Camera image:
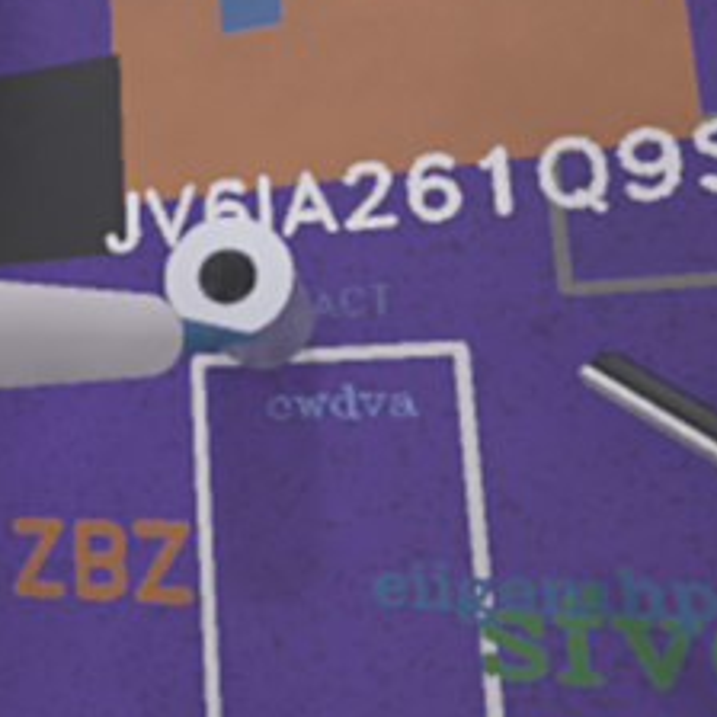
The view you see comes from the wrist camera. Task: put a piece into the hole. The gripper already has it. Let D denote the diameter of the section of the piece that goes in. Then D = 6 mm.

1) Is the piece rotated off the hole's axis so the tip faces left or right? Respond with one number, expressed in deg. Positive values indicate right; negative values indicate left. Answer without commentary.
11
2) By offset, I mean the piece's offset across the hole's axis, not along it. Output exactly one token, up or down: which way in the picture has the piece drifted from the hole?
down
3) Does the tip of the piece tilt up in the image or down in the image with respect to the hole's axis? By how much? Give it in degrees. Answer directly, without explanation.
Up, 7 deg
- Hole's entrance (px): (227, 276)
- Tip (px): (252, 336)
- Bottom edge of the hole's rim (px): (229, 305)
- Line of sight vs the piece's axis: 18 deg
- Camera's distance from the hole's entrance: 16.8 cm
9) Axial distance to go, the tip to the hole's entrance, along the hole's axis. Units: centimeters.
Hard to tell from nearly end-on: about 0.30 to 2.10 cm. A look from the side would help.
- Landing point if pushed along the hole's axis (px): (264, 349)
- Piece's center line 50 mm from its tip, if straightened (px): (187, 266)
